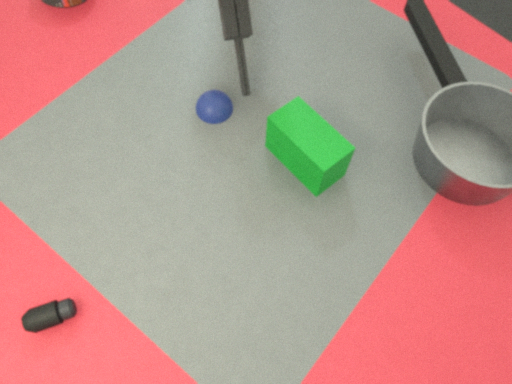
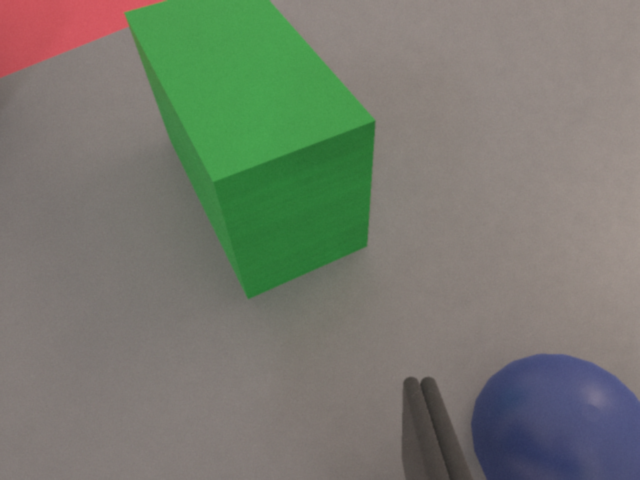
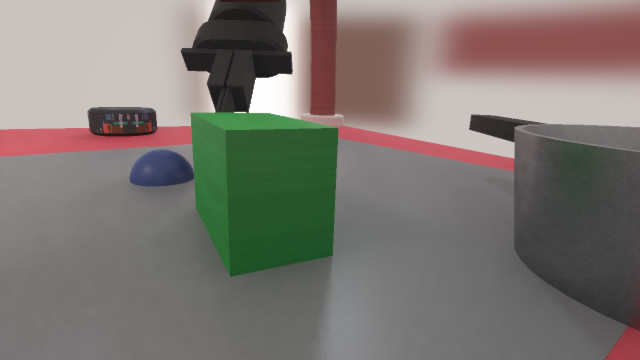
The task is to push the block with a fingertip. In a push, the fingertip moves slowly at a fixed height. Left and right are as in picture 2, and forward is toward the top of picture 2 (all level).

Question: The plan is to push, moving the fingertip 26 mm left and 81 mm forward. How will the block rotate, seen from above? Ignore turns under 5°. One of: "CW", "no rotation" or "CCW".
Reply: CCW

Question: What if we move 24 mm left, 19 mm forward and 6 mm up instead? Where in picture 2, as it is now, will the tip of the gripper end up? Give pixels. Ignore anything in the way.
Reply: [319, 338]

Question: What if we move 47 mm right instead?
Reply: [614, 416]

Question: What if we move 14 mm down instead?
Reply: [411, 435]
